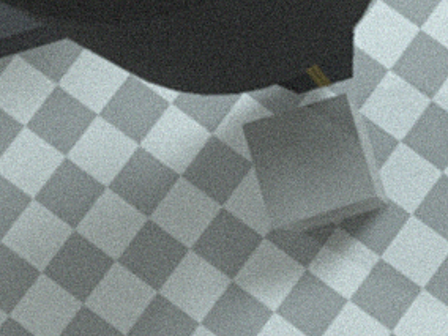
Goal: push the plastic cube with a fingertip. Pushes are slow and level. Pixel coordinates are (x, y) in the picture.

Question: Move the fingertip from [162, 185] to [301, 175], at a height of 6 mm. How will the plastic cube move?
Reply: It slides along with almost no turn.
